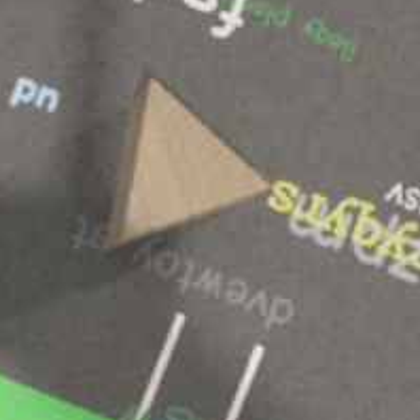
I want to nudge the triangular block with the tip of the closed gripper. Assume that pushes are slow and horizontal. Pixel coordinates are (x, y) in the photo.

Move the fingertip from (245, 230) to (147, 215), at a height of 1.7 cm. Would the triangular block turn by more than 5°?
Yes.
